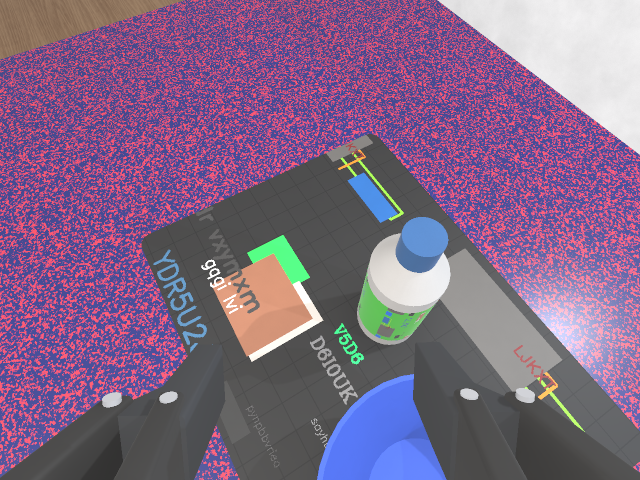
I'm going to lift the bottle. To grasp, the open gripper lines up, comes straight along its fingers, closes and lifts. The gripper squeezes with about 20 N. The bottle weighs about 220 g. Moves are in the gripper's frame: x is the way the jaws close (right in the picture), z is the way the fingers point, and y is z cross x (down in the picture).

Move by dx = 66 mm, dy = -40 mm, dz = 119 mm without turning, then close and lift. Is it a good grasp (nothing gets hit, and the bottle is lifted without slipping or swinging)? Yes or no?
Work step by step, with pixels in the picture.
Open fingertips: [365, 218] and [473, 217]
Their height above the table: 142 mm
Way in: clear.
The fingers overlap it by 21 mm from their tips.
Width at the pads: 27 mm
Once gripped, the pads press on it head-on.
Weight: about 220 g
Center of mass: [399, 290]
The pads can hold that.
Answer: Yes

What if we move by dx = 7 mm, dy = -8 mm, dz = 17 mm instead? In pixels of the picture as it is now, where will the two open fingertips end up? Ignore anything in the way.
[249, 333] and [422, 331]

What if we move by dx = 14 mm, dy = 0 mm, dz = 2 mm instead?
[263, 370] and [450, 368]

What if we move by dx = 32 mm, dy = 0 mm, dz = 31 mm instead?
[312, 336] and [469, 334]

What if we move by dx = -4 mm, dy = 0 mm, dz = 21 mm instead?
[225, 347] and [392, 346]

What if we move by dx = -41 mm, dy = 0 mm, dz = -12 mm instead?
[93, 394] and [302, 392]

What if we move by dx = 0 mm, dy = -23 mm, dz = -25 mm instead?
[198, 348] and [438, 346]

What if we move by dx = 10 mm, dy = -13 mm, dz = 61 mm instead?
[269, 287] and [405, 286]
